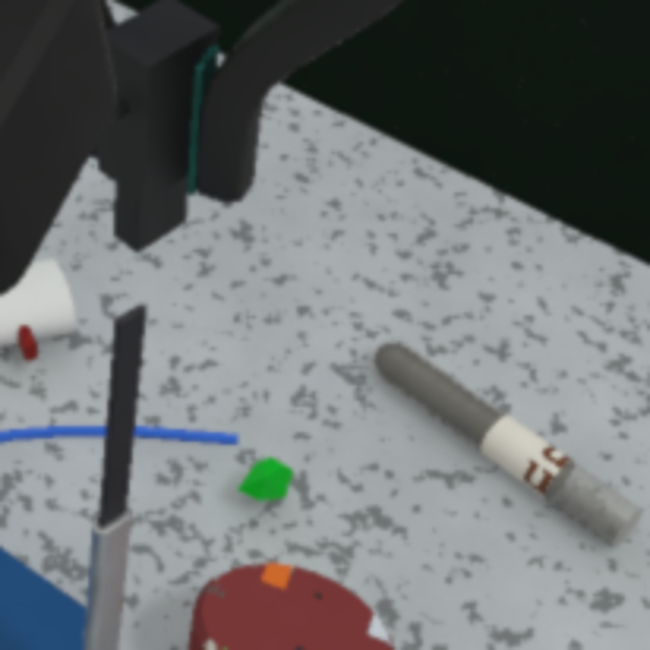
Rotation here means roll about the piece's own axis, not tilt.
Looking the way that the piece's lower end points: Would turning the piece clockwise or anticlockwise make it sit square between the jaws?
Anticlockwise
